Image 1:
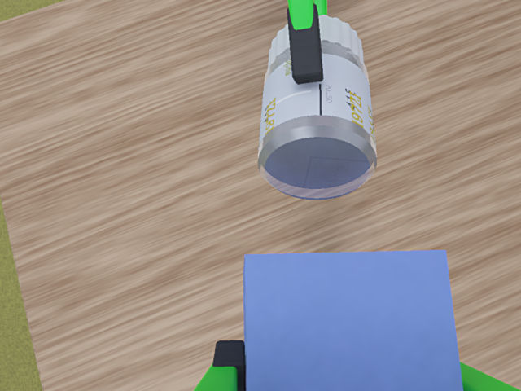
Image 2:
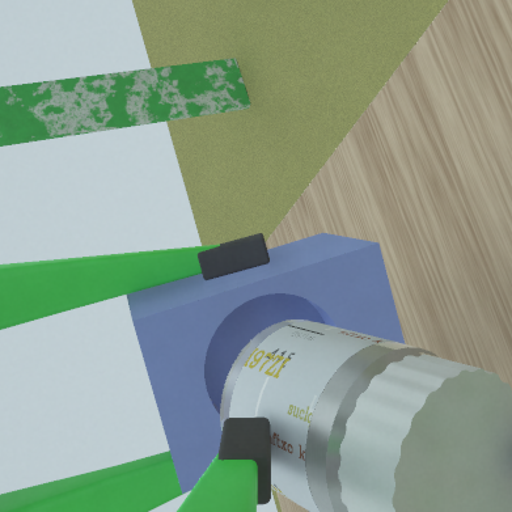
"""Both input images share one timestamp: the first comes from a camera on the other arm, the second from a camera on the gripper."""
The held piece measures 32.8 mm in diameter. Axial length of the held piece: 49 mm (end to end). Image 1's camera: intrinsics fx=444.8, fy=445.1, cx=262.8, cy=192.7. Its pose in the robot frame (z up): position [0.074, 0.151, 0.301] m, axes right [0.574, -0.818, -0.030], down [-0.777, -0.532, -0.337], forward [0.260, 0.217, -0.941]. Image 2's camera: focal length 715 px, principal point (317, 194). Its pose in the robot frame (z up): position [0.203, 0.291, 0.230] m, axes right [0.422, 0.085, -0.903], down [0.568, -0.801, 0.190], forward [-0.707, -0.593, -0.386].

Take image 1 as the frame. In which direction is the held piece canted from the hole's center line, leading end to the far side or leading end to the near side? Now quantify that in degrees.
20.9 deg to the near side
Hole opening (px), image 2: (276, 365)
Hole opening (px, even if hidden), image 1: (321, 263)
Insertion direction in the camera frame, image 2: [-0.29, 0.00, 0.96]
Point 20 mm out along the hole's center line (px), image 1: (317, 192)
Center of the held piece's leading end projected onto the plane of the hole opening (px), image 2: (259, 369)
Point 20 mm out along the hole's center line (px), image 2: (298, 387)

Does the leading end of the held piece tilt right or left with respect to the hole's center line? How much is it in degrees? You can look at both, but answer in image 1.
2.2 deg left
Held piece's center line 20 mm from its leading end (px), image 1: (316, 118)
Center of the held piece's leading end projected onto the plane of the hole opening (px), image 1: (321, 262)
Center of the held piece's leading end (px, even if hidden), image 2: (284, 397)

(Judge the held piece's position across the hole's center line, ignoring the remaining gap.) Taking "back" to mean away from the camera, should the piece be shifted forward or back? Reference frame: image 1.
back

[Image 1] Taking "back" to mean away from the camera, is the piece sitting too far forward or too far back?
too far forward
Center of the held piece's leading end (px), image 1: (316, 171)
